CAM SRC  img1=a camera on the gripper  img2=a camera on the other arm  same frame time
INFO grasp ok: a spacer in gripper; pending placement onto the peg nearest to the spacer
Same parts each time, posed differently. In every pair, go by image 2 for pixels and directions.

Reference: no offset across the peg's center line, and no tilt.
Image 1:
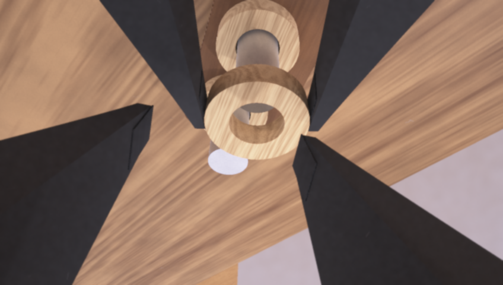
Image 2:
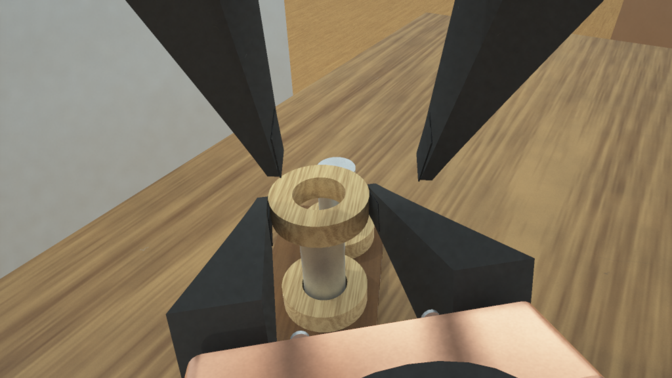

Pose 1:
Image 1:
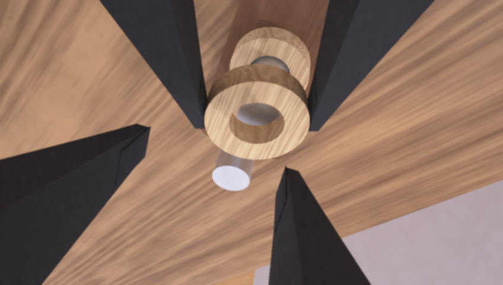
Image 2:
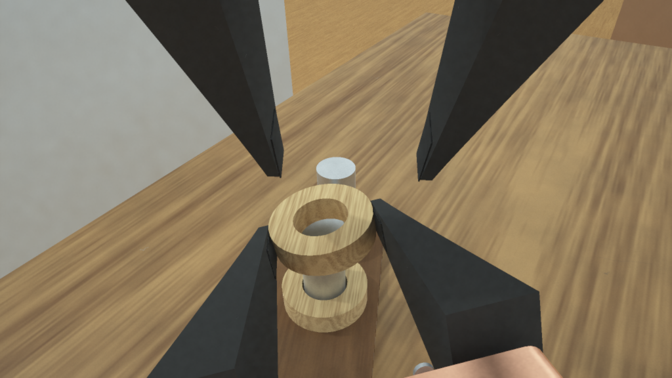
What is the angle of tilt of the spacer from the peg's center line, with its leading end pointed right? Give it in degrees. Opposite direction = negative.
8.0

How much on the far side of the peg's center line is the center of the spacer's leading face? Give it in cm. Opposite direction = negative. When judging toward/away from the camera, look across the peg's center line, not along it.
-1.5

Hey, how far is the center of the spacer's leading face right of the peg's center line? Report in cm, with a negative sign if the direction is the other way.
0.2

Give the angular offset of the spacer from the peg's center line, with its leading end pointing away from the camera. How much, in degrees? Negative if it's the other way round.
0.2

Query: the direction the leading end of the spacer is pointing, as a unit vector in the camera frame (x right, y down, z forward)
[0.16, 0.77, 0.61]

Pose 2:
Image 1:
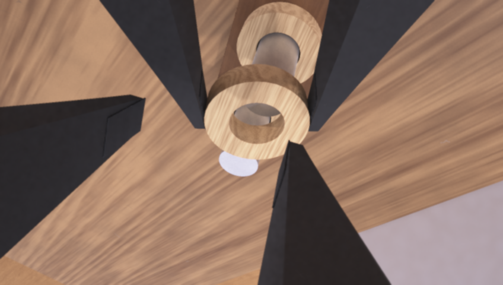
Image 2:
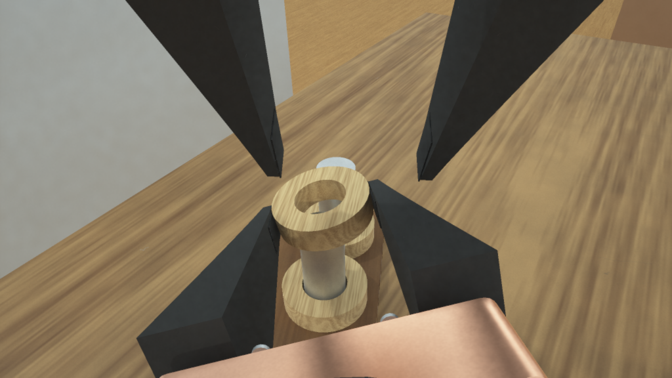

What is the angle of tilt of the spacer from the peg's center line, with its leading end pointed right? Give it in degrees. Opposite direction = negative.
10.5

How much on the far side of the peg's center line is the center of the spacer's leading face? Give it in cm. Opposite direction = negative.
0.1

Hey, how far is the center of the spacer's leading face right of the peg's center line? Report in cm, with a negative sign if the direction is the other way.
0.3

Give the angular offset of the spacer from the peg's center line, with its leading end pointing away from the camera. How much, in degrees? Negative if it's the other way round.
0.3

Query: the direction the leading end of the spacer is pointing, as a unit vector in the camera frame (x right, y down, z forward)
[0.20, 0.77, 0.61]

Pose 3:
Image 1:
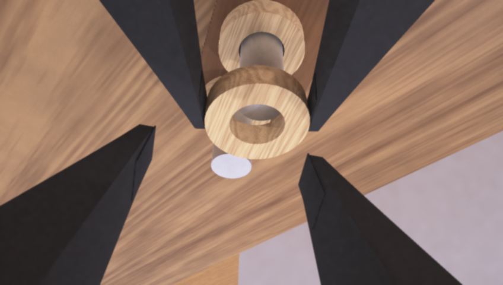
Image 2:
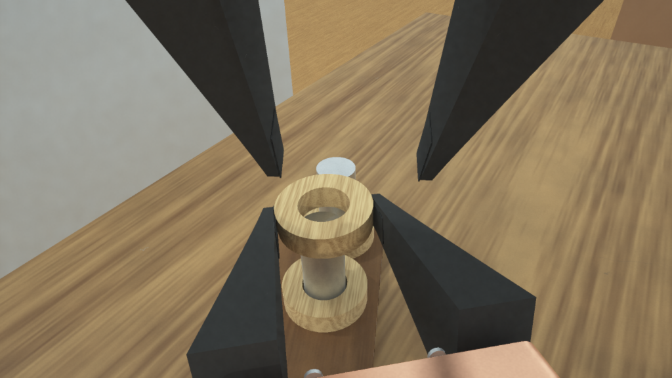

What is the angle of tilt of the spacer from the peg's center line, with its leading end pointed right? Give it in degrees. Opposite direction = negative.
1.7

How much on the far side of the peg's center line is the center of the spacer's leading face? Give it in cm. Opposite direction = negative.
0.0

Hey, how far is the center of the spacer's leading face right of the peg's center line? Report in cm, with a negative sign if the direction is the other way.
0.2

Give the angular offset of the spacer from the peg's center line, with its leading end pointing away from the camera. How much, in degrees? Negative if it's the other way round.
2.0

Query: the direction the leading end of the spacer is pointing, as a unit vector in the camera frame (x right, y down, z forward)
[0.04, 0.77, 0.64]

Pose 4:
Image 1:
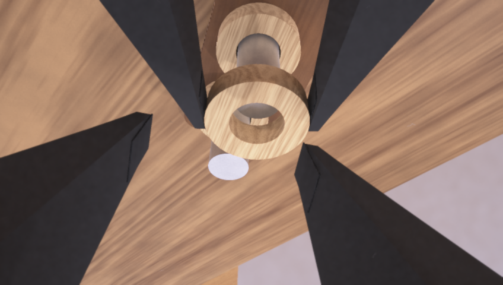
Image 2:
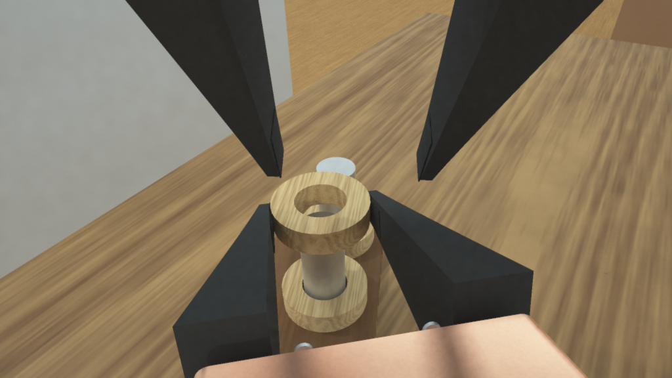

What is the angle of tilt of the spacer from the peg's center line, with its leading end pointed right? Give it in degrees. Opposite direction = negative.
-0.1

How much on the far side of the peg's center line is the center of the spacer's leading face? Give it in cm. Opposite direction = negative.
0.0

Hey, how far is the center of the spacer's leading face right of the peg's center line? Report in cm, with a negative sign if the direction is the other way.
0.1

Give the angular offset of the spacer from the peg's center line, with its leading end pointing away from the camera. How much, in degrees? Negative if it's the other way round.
0.2

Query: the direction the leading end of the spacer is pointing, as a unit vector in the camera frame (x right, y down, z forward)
[0.02, 0.79, 0.61]

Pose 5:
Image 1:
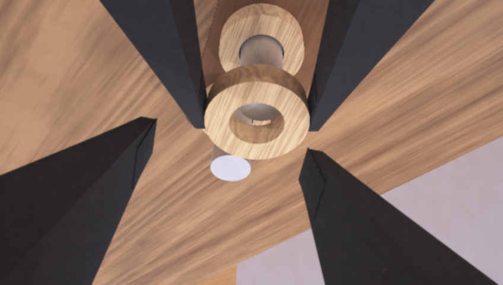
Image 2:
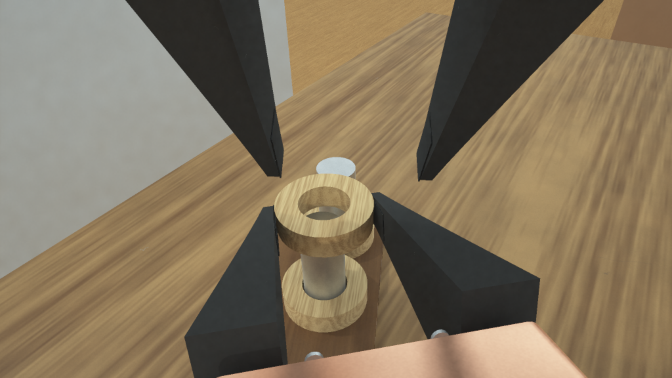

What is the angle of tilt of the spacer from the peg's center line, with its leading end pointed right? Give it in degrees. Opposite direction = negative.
-0.1

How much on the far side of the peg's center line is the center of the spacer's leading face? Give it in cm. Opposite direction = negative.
0.0

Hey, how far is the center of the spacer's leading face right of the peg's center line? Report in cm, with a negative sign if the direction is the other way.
0.2

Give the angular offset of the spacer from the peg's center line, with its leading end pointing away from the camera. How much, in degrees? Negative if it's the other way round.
0.9

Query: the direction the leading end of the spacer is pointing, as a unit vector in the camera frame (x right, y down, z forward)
[0.02, 0.78, 0.62]
